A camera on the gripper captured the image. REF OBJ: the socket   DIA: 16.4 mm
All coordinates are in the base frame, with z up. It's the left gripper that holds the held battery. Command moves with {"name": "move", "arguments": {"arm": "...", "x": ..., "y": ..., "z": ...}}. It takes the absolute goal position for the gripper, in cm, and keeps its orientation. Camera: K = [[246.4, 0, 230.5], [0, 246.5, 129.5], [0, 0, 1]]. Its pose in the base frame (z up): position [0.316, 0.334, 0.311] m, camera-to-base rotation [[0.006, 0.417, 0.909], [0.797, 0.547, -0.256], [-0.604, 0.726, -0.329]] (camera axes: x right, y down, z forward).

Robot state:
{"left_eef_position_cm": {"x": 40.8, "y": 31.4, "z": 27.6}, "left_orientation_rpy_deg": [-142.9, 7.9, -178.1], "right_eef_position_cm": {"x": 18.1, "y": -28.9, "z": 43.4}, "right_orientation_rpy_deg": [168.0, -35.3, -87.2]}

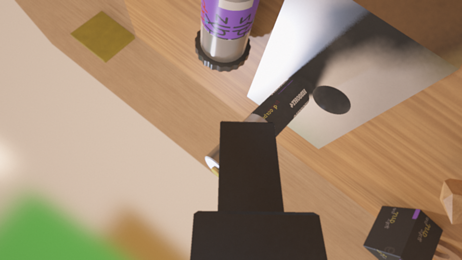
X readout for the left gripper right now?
40.8 cm
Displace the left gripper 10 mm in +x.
{"name": "move", "arguments": {"arm": "left", "x": 41.8, "y": 31.4, "z": 27.6}}
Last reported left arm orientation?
[-142.9, 7.9, -178.1]
